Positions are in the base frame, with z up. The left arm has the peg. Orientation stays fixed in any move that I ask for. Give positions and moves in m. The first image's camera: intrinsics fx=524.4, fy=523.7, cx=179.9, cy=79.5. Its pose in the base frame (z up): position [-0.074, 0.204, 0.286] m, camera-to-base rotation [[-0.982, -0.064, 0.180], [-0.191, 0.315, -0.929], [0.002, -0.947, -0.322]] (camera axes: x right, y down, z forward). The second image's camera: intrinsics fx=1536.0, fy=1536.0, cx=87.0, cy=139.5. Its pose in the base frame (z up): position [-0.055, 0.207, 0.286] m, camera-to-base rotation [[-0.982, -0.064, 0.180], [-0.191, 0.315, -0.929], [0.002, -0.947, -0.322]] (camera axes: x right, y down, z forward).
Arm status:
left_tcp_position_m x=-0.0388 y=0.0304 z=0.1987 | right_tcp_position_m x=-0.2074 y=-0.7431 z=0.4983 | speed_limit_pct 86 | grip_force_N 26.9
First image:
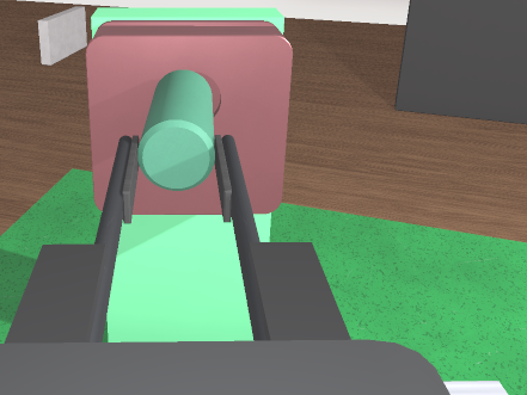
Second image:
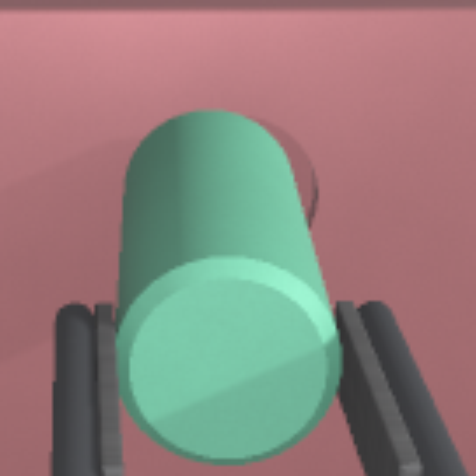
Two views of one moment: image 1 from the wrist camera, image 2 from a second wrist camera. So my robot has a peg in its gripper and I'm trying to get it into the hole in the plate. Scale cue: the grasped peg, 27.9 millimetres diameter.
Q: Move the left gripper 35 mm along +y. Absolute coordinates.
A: x=-0.0388 y=0.0654 z=0.1987
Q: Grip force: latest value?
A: 26.9 N
